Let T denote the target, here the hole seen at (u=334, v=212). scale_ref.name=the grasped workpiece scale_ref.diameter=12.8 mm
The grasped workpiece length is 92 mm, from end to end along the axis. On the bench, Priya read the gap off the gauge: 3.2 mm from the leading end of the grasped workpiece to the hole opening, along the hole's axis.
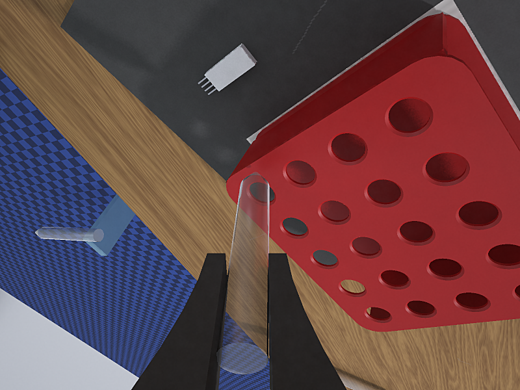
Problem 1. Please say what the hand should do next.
Swing the grasped workpiece's rear end 15.3° left and 15.5° away from the camera, pivoting on its tip. Shift the grasped workpiece 40.3 mm right and 5.7 mm away from the camera. Then guide it straight in.
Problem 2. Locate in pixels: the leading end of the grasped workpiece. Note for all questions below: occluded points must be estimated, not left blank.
(255, 174)
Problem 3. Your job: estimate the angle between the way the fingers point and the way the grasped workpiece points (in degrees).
1.4°
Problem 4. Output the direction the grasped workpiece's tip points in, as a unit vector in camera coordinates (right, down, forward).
[0.03, -0.53, 0.84]
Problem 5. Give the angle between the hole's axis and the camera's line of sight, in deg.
45.1°
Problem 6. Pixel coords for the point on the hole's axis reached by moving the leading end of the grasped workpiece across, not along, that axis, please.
(332, 217)
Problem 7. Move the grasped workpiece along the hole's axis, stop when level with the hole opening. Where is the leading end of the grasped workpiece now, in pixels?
(258, 170)
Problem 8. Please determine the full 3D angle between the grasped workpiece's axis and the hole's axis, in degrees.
21.6°
